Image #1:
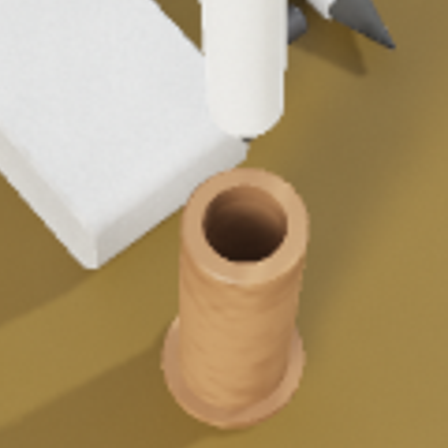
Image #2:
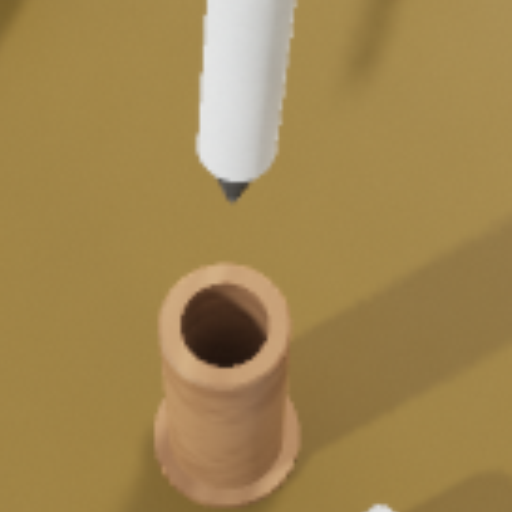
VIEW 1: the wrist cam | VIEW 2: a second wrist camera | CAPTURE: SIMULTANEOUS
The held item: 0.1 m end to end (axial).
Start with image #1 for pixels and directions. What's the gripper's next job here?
Swing the held item's upper end 2° to the right and 6° further from the camera, pivoting on its leading end. Move the held item 3.3 mm further from the camera. Then slide it straight in.
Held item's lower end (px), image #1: (247, 139)
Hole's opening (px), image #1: (244, 224)
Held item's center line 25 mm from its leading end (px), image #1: (244, 37)
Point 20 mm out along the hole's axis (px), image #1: (252, 142)
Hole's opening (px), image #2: (224, 325)
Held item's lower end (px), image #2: (232, 200)
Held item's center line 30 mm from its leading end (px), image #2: (248, 28)
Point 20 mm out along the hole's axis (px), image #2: (223, 257)
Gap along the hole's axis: 27.0 mm
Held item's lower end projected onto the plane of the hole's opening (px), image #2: (232, 297)
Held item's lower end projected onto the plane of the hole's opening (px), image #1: (237, 250)
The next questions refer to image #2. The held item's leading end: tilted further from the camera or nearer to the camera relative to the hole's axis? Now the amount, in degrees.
Nearer, 6°
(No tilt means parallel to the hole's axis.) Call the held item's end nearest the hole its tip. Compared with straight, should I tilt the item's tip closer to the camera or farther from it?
Farther from the camera.
